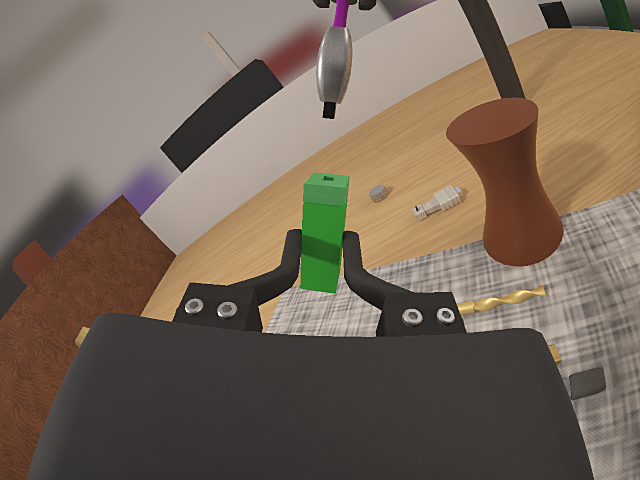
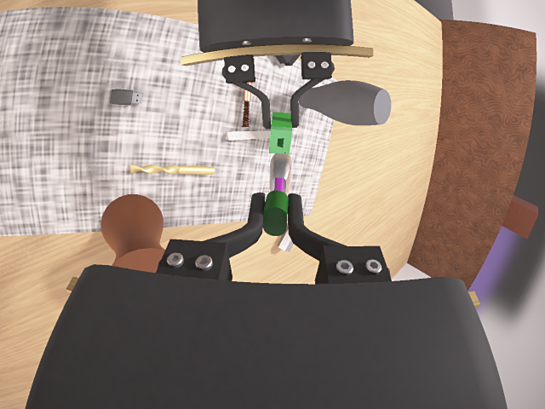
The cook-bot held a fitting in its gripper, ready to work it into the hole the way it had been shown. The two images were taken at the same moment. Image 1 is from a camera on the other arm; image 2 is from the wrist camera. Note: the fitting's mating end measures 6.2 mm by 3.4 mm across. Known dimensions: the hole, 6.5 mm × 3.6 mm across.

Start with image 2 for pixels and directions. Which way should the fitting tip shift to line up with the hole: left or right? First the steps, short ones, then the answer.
Tip at (282, 157), hole at (280, 142)
Gap along the axis ≈ 19.2 mm
Pushed straight in, it lands at (282, 142)
Its miss has a component of 1.9 px right
Scale that way ≈ 1.68 px/mm
Offset = 1.9 / 1.68 = 1.1 mm
Answer: left
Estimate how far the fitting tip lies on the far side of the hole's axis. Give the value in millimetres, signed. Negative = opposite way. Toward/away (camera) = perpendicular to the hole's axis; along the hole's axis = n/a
+0.1
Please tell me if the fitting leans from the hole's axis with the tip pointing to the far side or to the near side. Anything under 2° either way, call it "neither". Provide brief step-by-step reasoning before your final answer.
If it were straight, the fitting would be seen about 27° from end-on
It's seen about 27° from end-on
Its back end leans 27 - 27 = 0°
Answer: neither
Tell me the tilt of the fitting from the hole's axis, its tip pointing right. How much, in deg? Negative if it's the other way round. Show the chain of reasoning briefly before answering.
Tip at (282, 157)
50 mm back along its center line: (275, 221)
If it were straight, that would be at (282, 221)
The difference has a component of 7.5 px left
At about 2.82 px/mm, that's 7.5 / 2.82 = 2.7 mm
Its back end leans asin(2.7 / 50) = 3° that way, so its tip points right
Answer: +3
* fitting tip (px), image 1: (328, 118)
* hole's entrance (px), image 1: (328, 178)
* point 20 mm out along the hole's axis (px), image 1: (332, 116)
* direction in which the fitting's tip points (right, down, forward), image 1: [-0.11, 0.89, 0.44]
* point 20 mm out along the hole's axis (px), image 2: (280, 157)
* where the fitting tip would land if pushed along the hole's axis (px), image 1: (324, 178)
